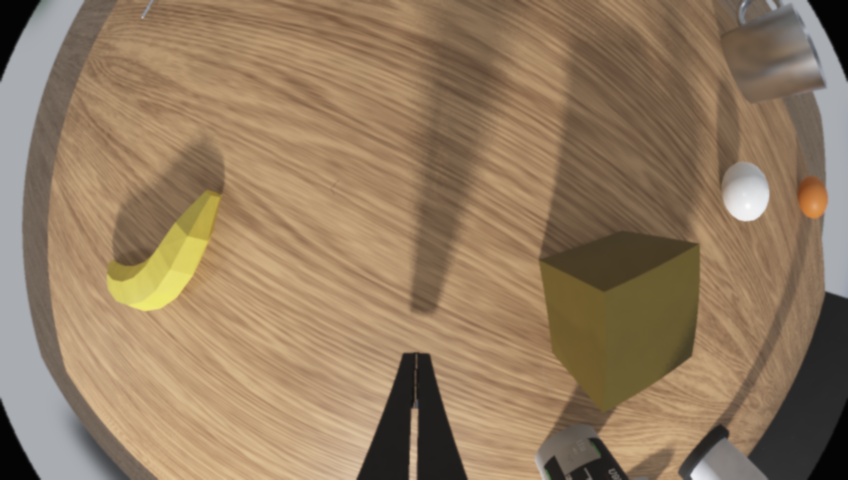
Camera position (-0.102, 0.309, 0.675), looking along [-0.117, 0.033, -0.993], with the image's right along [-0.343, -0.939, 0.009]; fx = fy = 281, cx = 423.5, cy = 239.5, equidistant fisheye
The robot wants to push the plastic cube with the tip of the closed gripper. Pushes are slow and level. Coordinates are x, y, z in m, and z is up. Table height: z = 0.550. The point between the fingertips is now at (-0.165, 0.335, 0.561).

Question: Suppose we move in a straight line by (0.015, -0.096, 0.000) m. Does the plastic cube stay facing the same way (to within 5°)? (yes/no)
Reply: no

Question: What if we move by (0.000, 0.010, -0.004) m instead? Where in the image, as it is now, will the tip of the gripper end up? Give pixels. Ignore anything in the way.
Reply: (397, 358)

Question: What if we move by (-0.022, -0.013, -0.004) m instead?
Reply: (457, 379)

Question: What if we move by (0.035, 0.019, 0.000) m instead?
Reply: (347, 302)

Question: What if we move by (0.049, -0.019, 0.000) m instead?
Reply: (418, 243)
